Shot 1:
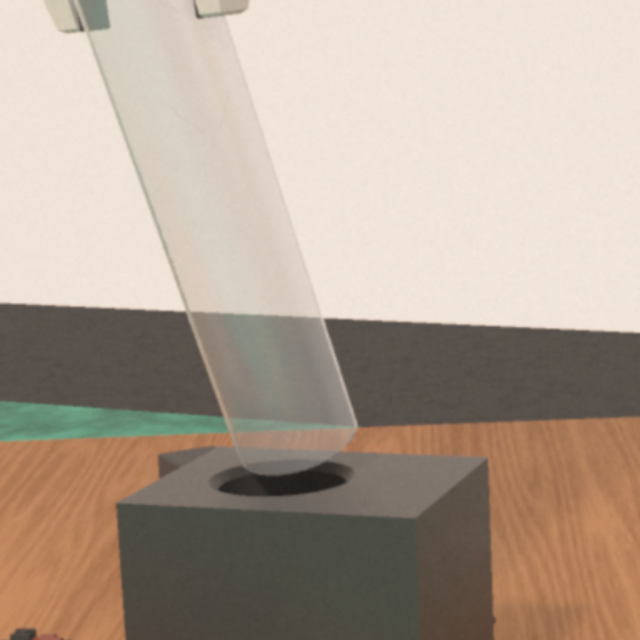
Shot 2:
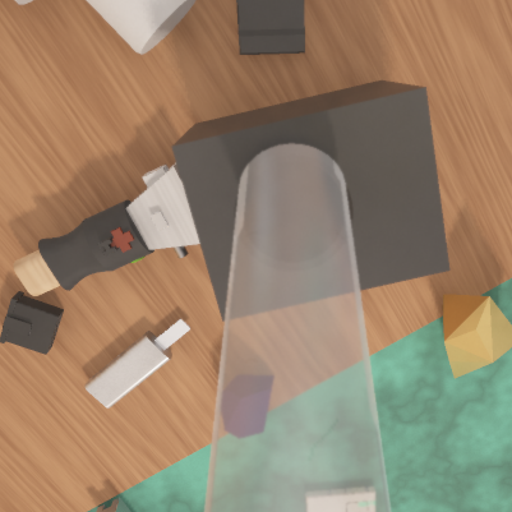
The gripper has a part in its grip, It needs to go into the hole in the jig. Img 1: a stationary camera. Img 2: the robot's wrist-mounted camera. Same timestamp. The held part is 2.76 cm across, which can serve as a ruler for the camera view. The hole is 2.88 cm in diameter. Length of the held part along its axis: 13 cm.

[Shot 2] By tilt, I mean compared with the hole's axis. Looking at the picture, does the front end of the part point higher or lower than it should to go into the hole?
higher
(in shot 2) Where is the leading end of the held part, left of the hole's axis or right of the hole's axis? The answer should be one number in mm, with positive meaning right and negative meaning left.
-0.7
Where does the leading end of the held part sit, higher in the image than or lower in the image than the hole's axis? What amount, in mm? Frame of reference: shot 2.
Higher, 8.2 mm
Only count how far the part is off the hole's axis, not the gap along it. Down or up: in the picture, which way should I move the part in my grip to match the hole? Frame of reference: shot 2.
down
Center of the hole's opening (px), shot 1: (282, 477)
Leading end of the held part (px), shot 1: (299, 444)
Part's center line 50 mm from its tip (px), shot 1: (233, 250)
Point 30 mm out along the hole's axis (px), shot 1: (275, 345)
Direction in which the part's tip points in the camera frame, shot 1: [0.23, 0.86, 0.46]
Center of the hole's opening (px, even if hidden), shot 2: (293, 215)
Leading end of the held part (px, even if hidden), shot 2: (292, 189)
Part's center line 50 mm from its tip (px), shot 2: (294, 327)
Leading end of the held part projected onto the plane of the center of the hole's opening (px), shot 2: (291, 185)
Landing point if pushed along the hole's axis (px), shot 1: (300, 468)
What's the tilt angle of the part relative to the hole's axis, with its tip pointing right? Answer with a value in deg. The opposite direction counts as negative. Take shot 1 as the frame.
+14
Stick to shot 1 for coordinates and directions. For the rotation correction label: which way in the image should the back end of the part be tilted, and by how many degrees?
Right, 14°
